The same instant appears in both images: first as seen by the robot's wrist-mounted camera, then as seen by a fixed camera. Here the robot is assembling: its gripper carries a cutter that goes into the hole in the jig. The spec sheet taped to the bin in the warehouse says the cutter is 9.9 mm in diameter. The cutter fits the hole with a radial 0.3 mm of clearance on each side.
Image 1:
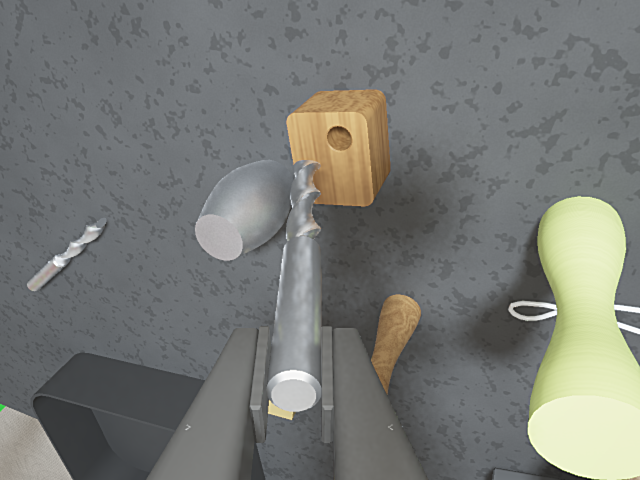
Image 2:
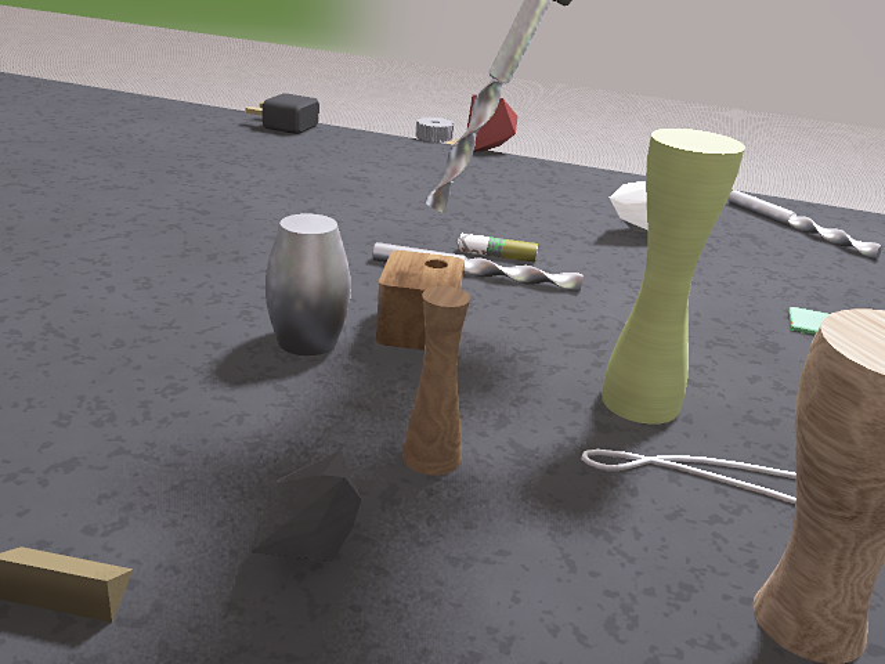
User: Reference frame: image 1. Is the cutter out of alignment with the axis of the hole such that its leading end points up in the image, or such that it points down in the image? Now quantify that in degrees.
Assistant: 5° down

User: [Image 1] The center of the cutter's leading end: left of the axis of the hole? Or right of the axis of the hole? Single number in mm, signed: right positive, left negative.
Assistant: -3.0
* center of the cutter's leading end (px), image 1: (307,165)
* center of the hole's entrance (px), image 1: (338,139)
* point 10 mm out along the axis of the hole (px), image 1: (330,148)
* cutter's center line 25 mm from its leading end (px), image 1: (305,193)
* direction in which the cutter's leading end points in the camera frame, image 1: [0.00, -0.49, 0.87]
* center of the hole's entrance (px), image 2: (436,263)
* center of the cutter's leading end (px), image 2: (434,207)
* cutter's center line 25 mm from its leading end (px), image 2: (458,157)
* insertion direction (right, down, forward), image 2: [-0.08, 0.89, 0.46]
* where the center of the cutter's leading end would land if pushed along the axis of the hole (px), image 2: (429,262)
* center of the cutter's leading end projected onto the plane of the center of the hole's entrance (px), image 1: (331,138)
